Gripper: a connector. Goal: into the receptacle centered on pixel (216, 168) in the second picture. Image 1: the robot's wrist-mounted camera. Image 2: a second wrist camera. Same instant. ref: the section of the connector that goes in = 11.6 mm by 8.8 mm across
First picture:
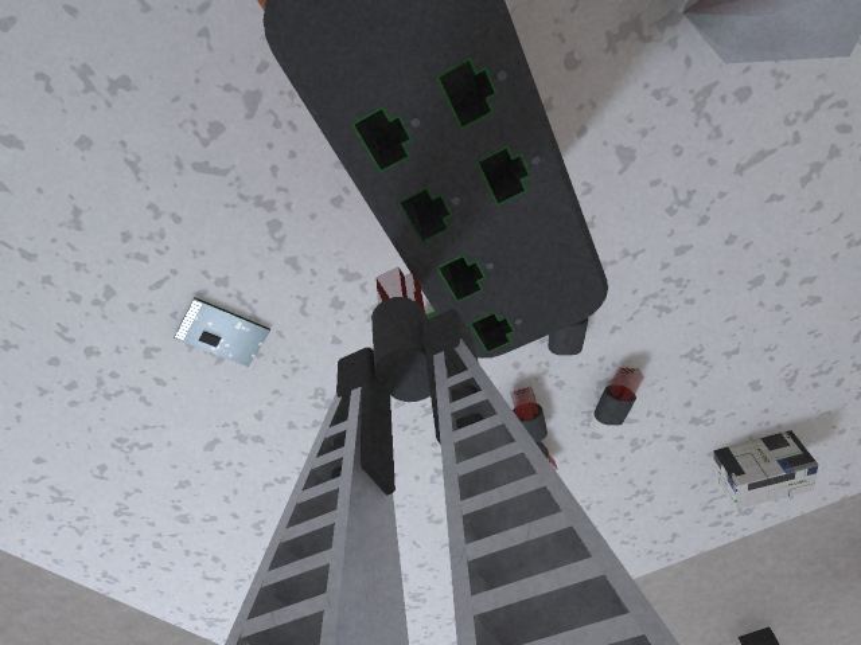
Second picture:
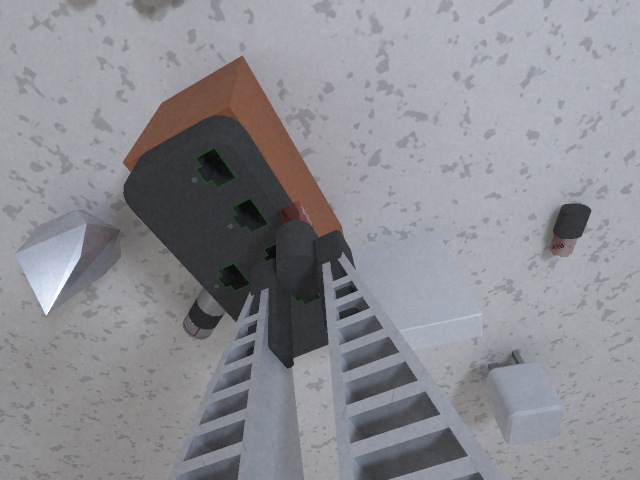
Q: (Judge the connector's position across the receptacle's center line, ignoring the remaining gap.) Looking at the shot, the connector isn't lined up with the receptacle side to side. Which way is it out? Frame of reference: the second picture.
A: Right
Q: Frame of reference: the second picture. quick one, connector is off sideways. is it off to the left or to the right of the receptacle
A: to the right
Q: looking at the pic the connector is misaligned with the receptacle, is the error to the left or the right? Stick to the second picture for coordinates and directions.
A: to the right
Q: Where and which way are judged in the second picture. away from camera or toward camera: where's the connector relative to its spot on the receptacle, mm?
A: away from camera, 15.2 mm
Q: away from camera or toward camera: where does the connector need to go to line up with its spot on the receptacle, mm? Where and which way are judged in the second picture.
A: toward camera, 15.2 mm
